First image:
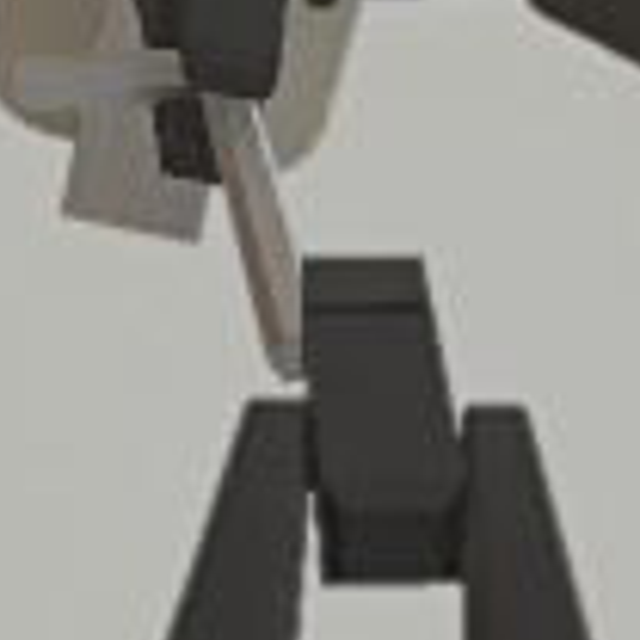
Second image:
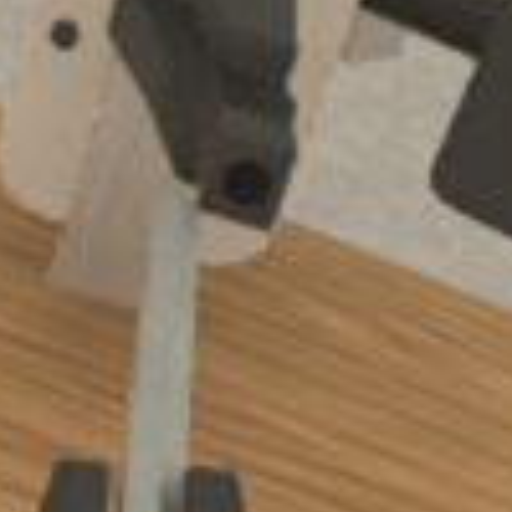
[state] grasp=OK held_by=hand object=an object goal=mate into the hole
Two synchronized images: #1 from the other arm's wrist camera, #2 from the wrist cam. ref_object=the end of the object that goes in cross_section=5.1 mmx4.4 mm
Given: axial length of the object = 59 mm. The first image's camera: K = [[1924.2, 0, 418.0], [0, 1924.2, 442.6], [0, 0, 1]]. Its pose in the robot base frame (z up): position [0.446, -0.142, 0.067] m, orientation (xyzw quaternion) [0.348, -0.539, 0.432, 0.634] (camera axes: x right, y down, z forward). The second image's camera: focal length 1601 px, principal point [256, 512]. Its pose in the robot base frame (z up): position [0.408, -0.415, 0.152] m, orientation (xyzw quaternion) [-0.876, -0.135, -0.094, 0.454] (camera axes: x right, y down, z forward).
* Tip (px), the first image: [301, 358]
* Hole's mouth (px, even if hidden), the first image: [361, 304]
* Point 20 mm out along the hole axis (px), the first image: [344, 184]
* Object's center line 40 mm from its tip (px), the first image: [239, 139]
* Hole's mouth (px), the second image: [246, 183]
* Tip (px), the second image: [174, 214]
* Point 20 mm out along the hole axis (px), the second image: [252, 267]
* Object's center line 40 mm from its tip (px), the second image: [153, 459]
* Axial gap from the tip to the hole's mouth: 3.0 mm
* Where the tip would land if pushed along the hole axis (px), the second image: [174, 202]
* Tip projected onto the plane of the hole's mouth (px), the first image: [302, 379]

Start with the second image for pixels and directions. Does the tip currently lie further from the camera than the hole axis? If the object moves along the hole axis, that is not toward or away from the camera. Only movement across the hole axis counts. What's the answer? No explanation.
Yes

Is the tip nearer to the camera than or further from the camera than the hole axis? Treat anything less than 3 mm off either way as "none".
none

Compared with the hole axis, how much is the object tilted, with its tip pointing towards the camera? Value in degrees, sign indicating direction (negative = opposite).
6

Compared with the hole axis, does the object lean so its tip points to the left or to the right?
Right

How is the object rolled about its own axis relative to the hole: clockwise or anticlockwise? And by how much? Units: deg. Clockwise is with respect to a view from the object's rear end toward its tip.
Clockwise, 1°

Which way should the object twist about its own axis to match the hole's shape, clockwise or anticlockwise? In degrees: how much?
Anticlockwise, 1°

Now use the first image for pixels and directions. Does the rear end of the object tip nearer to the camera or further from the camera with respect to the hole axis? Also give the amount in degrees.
Nearer, 1°
